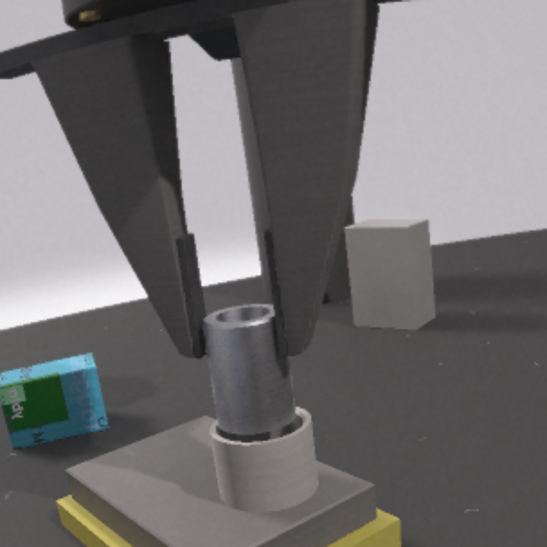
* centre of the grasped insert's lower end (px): (257, 418)
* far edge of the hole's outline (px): (258, 408)
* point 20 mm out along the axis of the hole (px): (250, 352)
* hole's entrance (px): (260, 423)
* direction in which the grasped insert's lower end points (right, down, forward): [0.13, 0.92, 0.37]

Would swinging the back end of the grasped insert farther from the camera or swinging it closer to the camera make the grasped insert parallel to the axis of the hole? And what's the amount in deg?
0 degrees

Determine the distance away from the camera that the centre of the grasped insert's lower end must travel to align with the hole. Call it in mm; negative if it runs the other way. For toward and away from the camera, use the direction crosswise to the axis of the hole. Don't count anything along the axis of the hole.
0

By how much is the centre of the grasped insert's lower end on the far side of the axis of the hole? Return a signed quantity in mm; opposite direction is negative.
0
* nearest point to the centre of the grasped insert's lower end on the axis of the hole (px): (259, 418)
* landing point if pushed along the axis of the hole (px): (257, 423)
